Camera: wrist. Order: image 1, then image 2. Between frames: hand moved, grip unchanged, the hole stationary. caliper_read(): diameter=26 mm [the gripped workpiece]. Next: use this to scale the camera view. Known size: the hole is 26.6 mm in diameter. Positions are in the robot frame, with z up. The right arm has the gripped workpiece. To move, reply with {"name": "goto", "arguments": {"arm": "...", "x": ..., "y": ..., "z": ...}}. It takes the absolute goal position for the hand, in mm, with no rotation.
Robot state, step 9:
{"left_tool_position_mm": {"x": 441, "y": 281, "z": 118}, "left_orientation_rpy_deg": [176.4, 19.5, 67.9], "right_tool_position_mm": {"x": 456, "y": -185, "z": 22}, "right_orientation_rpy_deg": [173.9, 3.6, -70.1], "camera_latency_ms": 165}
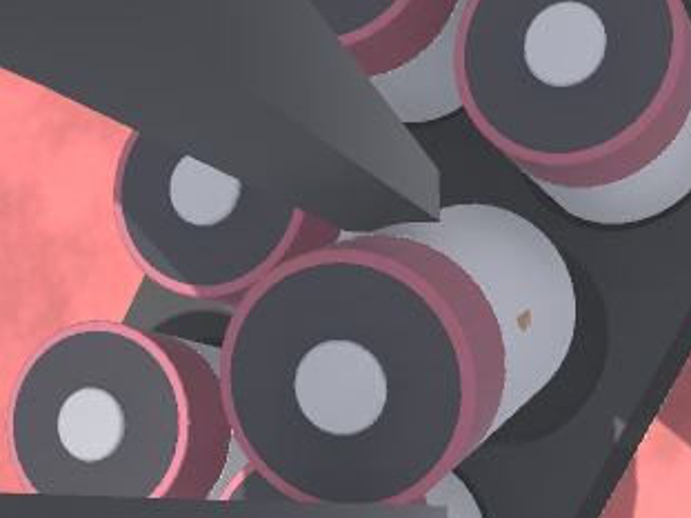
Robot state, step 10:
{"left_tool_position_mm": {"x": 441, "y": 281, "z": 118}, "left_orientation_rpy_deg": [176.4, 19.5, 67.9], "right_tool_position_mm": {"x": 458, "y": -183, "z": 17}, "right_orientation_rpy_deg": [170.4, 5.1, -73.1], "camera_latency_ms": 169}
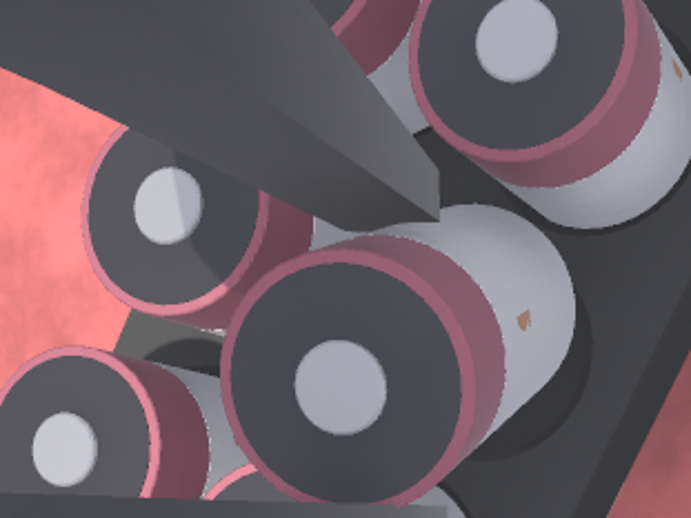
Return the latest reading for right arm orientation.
[170.4, 5.1, -73.1]
